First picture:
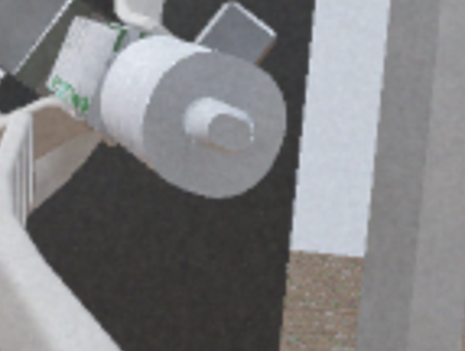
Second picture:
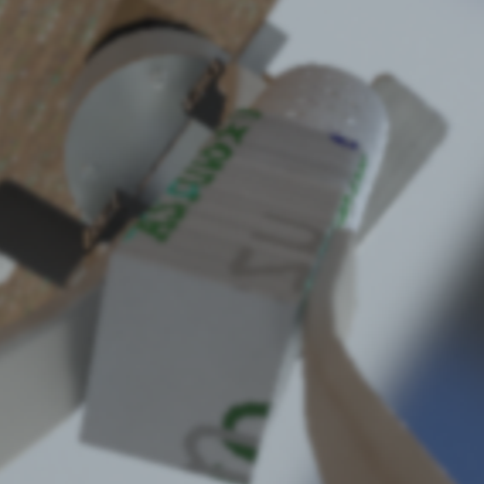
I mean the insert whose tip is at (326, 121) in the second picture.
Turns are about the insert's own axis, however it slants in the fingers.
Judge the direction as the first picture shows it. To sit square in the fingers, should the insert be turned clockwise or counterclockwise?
Clockwise

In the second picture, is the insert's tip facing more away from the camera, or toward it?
Away

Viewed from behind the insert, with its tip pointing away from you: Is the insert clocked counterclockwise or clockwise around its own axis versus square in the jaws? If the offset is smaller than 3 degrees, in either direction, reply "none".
Clockwise
